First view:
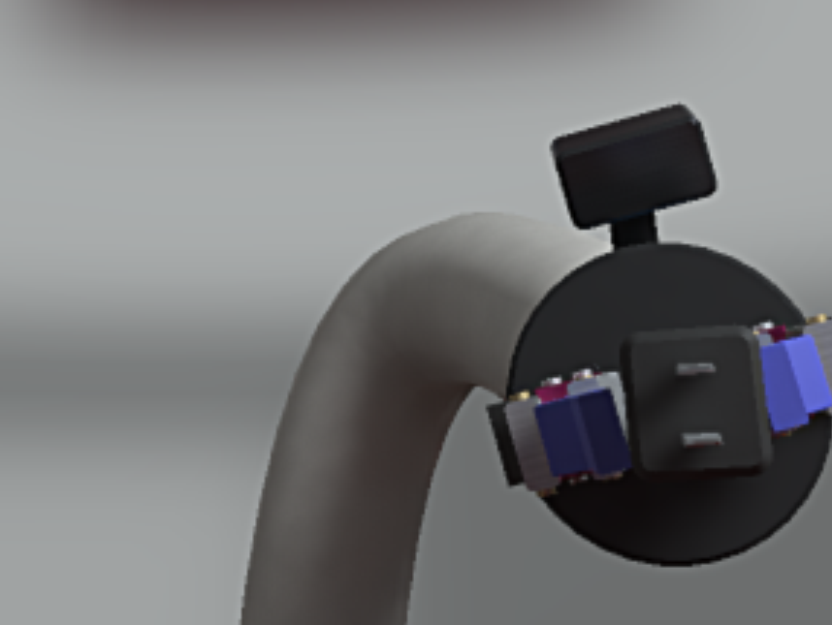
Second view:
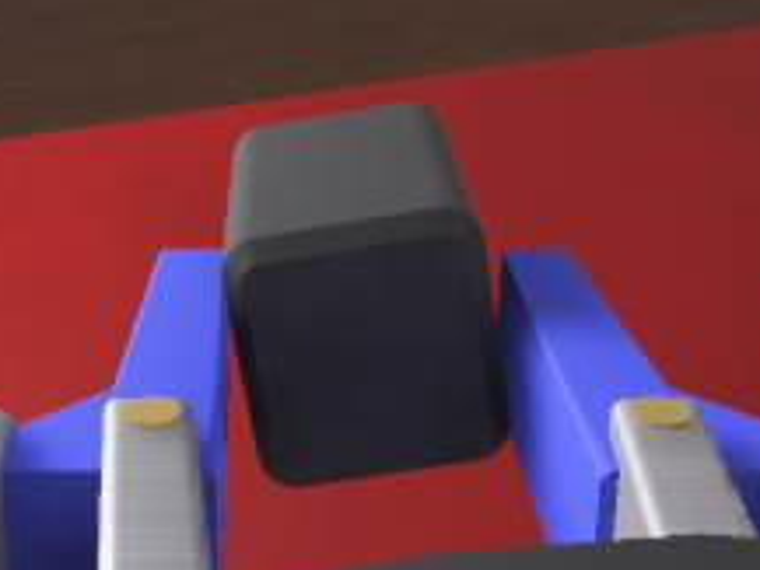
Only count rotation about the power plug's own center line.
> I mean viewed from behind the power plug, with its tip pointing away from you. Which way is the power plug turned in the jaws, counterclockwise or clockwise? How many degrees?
counterclockwise, 10°

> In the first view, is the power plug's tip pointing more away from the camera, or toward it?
toward

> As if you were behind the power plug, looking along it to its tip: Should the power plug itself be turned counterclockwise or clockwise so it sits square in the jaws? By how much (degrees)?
clockwise, 10°
